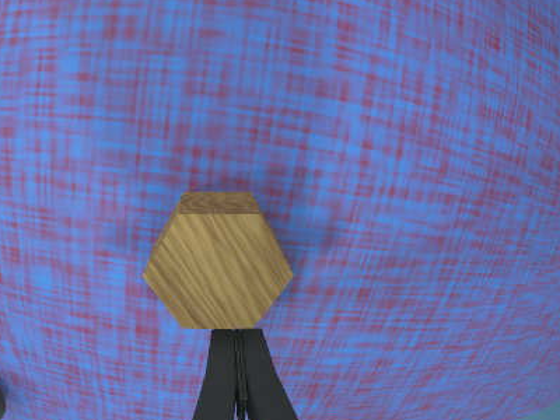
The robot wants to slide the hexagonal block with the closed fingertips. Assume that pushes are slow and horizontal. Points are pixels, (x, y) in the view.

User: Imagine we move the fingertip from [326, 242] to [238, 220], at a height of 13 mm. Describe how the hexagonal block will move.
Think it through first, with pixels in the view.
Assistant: In the view, it goes mostly left.
The center of mass is at [217, 259].
The push's line passes above the center of mass.
Pushing left, above the center of mass, turns it counterclockwise.
Answer: It slides, and turns counterclockwise by about 20° (seen from above).
